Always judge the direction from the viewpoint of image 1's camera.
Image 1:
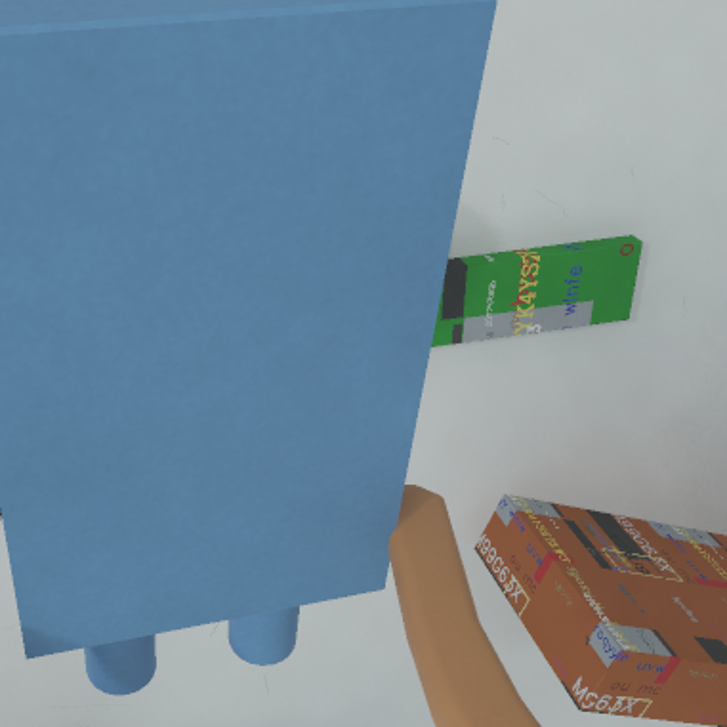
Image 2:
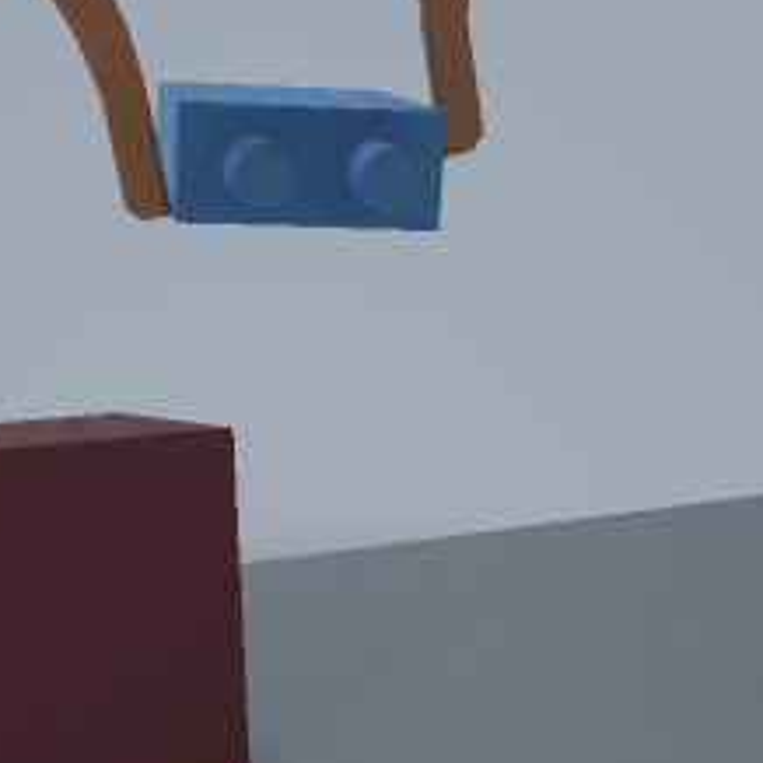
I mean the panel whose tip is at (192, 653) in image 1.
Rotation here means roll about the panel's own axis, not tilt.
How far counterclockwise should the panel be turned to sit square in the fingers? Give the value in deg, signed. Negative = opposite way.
-14
